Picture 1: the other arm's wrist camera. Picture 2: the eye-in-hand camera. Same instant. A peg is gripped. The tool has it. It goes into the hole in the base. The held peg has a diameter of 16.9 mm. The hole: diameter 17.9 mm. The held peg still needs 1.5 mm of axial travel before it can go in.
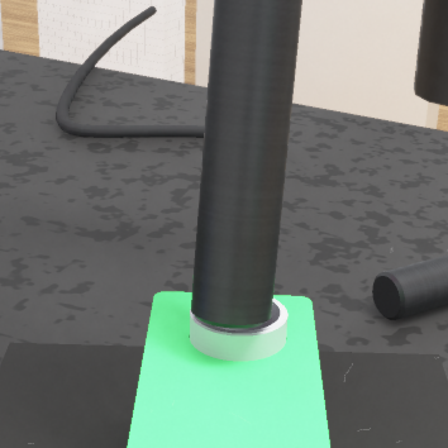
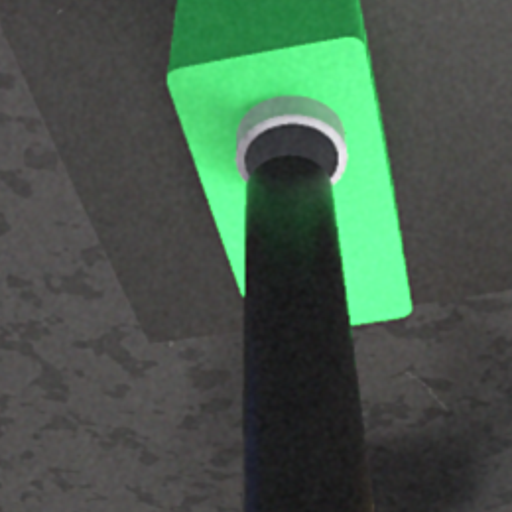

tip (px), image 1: (230, 317)
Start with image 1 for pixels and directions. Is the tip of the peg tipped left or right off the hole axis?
left
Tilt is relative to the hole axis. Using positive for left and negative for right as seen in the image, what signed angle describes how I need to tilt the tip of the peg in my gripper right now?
-3°
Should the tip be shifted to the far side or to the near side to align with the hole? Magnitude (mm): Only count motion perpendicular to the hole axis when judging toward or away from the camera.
6.0 mm to the far side
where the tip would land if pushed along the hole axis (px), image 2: (288, 185)
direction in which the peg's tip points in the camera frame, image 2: [0.00, -0.53, 0.85]
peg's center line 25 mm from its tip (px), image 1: (241, 201)
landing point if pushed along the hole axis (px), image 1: (230, 323)
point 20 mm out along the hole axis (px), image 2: (294, 235)
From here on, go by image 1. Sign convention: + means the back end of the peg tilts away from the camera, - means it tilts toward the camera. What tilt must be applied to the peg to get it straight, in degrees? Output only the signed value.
-11
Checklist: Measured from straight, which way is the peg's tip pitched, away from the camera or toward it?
The tip is pitched 11° toward the camera.
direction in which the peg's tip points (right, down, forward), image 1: [-0.12, 0.95, 0.28]
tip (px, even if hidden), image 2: (288, 190)
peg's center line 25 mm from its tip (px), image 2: (293, 267)
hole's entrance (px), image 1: (239, 310)
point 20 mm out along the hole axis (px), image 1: (242, 225)
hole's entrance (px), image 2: (291, 160)
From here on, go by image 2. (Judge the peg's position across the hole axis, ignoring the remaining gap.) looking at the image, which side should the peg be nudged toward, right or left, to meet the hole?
right
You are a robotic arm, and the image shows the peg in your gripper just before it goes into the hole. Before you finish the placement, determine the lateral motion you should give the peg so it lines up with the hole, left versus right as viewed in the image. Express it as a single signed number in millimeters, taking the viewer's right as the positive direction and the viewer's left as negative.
+0.7 mm
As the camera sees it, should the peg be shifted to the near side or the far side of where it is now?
the near side
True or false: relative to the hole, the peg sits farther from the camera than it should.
True
